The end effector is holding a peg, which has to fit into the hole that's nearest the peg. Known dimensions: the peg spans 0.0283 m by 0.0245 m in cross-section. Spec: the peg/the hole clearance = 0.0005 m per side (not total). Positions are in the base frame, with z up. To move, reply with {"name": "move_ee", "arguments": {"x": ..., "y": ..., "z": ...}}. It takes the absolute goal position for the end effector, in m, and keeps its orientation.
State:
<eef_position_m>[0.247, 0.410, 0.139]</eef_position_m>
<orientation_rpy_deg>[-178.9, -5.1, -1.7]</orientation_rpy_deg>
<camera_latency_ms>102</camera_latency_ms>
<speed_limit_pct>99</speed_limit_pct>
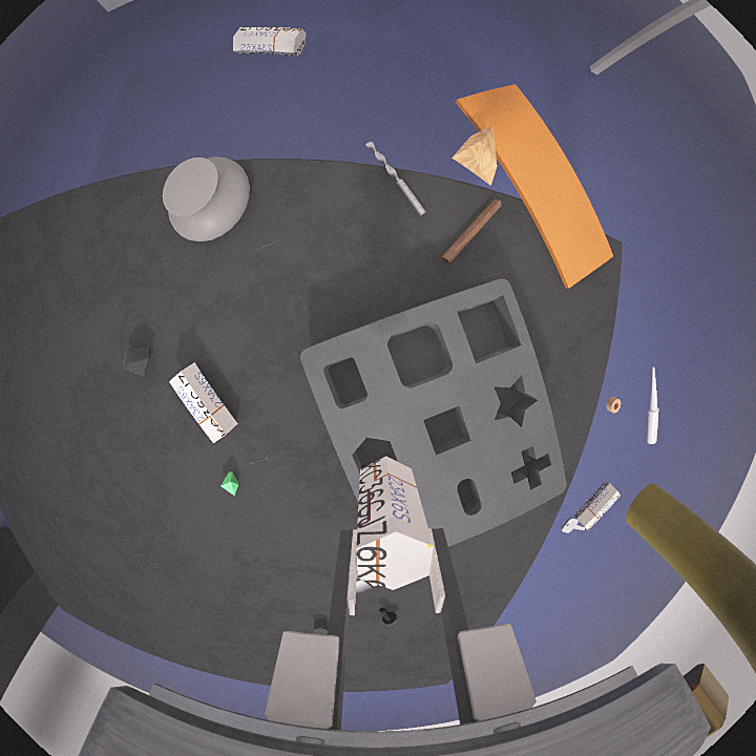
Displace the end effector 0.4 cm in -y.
{"name": "move_ee", "arguments": {"x": 0.247, "y": 0.406, "z": 0.139}}
